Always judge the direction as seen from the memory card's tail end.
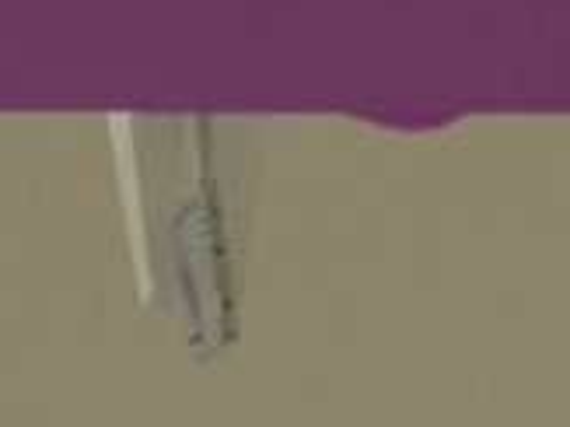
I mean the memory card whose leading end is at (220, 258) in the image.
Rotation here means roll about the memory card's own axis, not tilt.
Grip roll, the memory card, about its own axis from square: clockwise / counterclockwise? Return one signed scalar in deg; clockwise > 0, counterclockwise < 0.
+19
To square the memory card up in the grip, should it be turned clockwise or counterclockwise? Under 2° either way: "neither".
counterclockwise
